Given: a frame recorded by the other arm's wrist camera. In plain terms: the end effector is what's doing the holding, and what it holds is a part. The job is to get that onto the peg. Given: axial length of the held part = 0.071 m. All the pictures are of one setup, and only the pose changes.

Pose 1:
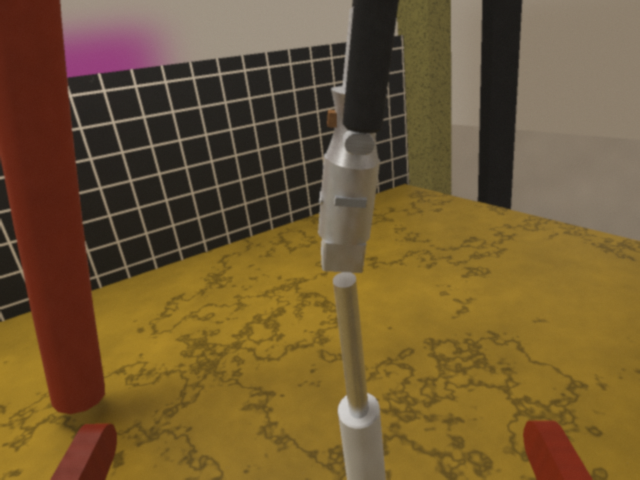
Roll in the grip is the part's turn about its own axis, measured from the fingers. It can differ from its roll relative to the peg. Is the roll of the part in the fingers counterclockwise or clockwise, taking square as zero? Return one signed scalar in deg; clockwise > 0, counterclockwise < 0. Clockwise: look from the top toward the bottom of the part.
-4
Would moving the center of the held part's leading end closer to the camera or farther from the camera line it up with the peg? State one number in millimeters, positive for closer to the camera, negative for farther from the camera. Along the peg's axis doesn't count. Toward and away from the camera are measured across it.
-2.5
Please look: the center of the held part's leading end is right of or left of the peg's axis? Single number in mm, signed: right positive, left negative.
-0.5
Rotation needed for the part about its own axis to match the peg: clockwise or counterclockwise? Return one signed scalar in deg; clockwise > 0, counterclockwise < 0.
+6
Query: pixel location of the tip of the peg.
(344, 279)
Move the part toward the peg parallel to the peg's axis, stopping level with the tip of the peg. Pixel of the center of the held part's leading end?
(343, 283)

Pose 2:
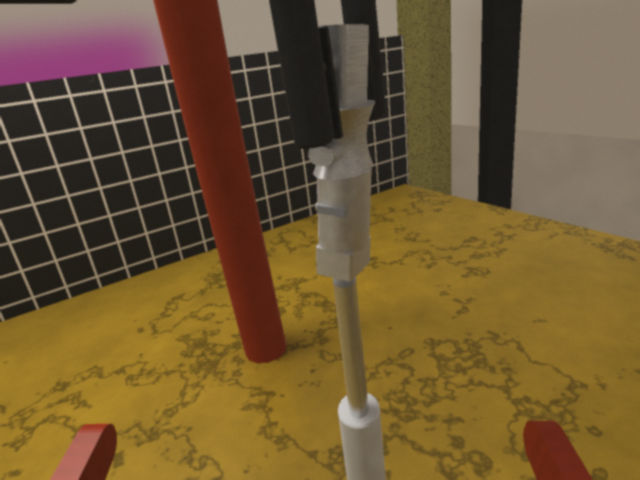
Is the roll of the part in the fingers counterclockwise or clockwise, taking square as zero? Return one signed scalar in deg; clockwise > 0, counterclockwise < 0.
0
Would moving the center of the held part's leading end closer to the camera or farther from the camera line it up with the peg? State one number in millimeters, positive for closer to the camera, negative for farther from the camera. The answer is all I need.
0.0
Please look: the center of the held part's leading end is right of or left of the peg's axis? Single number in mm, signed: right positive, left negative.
+0.2
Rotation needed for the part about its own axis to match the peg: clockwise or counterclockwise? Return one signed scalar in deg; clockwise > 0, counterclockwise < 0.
-24
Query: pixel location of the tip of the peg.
(344, 279)
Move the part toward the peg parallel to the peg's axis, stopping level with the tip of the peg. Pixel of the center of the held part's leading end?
(344, 279)

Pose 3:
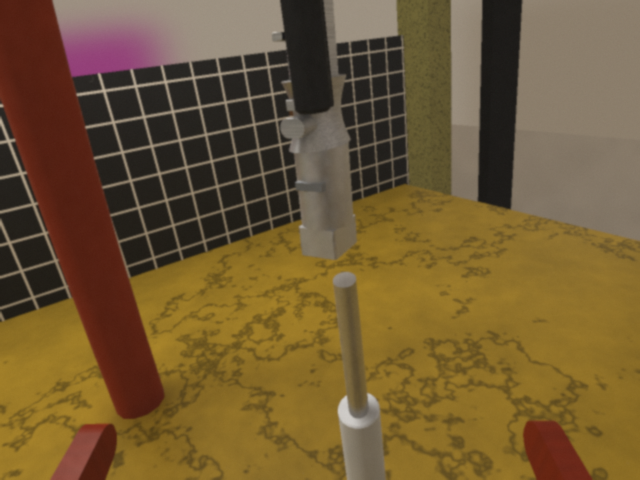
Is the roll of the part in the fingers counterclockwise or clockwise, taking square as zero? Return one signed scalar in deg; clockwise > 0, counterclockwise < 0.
+25
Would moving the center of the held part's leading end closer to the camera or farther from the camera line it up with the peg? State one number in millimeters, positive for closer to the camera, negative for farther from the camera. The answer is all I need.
+0.2
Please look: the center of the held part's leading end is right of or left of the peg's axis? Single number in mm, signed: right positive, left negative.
-3.5
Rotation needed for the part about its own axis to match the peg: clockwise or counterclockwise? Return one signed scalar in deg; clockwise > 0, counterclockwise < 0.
-25
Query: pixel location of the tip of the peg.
(344, 279)
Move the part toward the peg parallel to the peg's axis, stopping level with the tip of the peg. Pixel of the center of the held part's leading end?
(333, 280)

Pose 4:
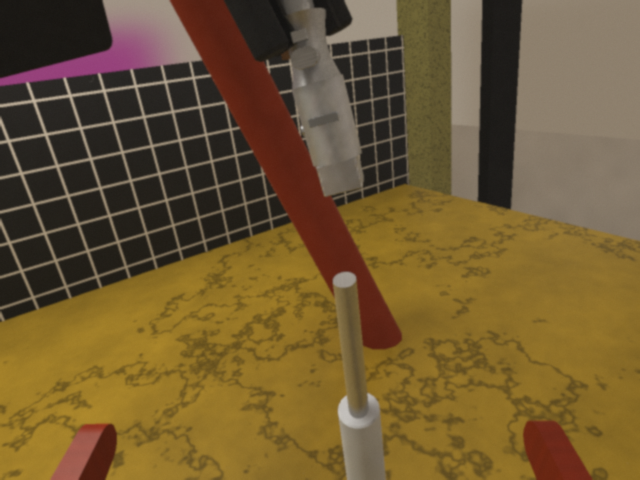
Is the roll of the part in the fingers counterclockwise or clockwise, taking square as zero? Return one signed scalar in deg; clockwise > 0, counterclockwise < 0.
-31
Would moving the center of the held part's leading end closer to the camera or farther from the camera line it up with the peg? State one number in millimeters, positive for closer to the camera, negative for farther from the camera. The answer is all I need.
+10.5
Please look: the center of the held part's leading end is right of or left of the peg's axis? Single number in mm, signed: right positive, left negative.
+3.3
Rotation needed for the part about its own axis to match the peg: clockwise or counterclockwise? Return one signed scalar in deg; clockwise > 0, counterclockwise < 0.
-1
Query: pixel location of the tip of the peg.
(344, 279)
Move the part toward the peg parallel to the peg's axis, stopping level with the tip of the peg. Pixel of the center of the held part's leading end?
(352, 264)

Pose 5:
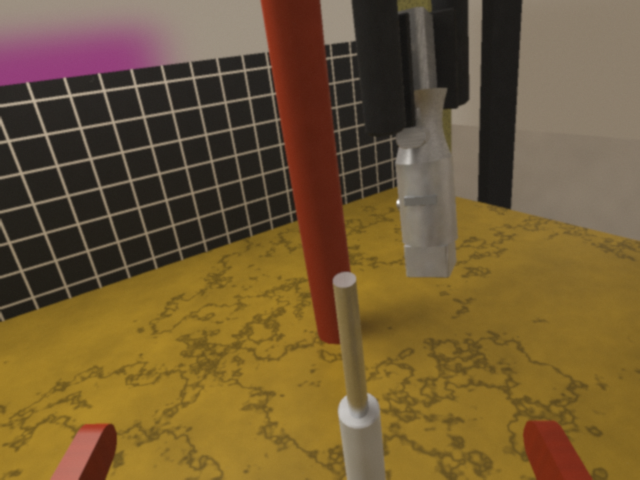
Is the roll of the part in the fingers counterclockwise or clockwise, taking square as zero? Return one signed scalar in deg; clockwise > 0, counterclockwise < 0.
-19
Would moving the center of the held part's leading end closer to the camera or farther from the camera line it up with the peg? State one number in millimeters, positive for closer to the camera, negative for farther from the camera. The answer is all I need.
-6.3
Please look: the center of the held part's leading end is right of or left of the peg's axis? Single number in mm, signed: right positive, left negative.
+27.4
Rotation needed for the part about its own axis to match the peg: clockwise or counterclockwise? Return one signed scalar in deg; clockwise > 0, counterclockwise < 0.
-18
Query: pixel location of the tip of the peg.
(344, 279)
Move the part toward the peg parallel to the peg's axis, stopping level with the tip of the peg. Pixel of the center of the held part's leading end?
(432, 284)

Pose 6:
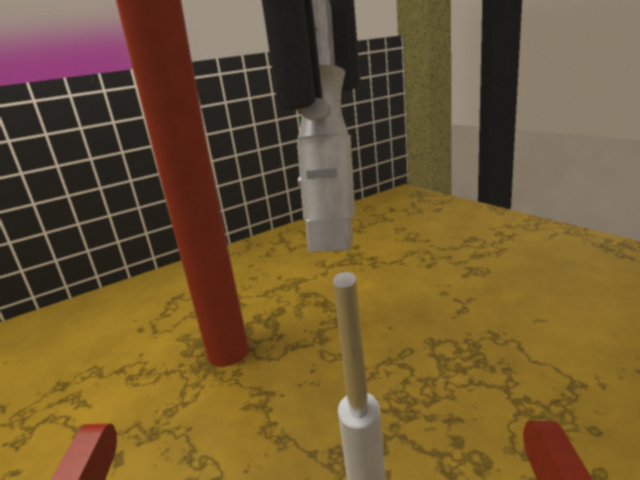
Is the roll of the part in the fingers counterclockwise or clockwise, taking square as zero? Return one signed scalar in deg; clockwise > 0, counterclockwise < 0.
-16
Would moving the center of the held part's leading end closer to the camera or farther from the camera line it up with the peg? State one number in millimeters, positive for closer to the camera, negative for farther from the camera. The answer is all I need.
-3.2
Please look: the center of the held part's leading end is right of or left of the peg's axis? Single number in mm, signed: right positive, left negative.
-2.9
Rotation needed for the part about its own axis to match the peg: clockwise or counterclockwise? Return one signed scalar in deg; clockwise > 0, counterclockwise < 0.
-3
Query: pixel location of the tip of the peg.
(344, 279)
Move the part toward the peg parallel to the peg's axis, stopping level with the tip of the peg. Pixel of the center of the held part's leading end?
(336, 285)

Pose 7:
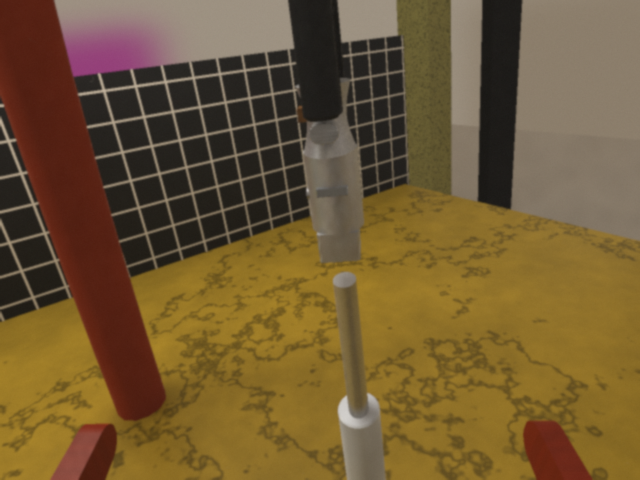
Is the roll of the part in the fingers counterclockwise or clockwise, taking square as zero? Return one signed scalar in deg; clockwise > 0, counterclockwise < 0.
0
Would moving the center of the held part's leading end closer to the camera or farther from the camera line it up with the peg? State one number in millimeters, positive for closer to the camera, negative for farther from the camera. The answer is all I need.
0.0
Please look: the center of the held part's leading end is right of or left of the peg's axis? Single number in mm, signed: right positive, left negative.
0.0
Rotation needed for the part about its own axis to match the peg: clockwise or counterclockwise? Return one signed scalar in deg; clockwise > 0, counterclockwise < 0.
0
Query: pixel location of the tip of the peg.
(344, 279)
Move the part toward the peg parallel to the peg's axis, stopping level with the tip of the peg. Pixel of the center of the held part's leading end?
(344, 279)

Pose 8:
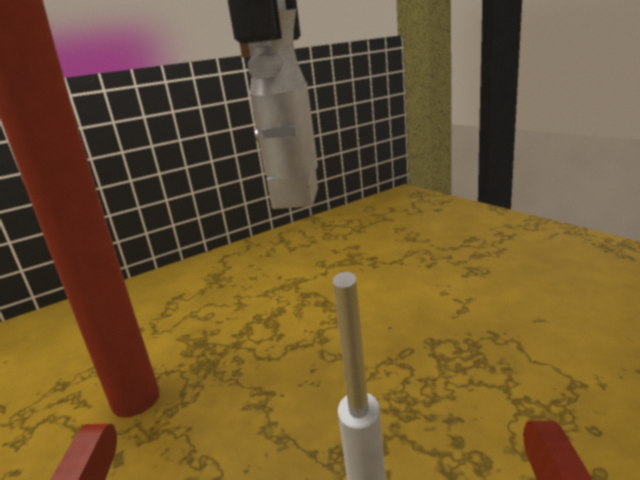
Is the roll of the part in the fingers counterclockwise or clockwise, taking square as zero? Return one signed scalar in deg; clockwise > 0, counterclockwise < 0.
0
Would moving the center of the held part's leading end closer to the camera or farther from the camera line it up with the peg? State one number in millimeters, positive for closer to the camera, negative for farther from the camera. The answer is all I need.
+3.0
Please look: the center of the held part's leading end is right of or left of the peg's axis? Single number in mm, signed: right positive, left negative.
-12.0
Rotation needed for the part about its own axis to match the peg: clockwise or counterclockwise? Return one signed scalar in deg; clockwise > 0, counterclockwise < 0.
-1
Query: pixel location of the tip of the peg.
(344, 279)
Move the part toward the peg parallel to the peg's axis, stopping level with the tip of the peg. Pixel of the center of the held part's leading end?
(307, 279)
